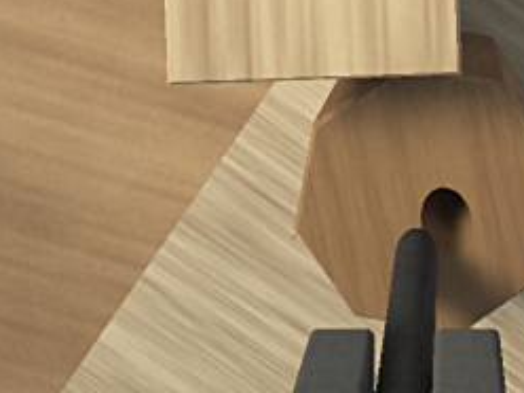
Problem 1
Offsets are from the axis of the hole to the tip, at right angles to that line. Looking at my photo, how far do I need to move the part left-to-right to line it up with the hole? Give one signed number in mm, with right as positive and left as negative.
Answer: +5.1 mm
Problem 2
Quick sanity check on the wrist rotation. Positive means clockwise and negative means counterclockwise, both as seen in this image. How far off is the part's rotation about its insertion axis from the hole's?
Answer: 12°
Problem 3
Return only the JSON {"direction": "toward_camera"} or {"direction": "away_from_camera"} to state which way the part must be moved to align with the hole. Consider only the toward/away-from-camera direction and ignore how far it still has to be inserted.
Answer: {"direction": "toward_camera"}
